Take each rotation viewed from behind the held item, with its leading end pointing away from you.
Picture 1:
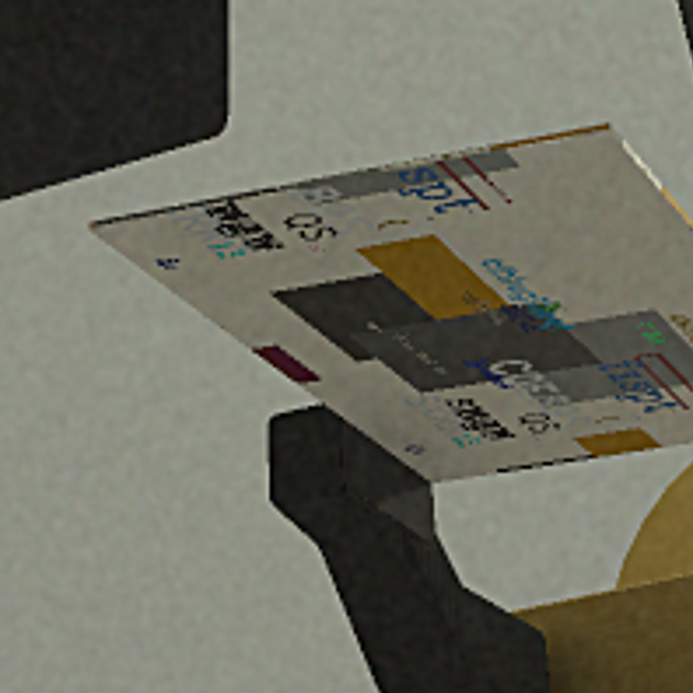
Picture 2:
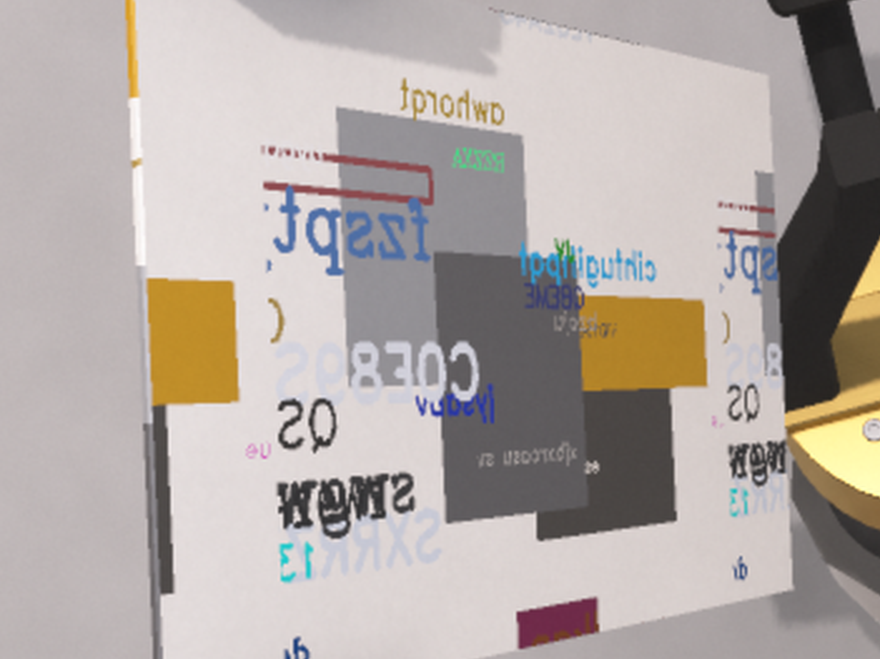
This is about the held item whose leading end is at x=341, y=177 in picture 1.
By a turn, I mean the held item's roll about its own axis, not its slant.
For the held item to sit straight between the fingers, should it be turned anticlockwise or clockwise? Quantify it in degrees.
clockwise, 4°
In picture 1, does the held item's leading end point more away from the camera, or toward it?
toward
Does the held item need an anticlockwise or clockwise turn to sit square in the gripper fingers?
clockwise
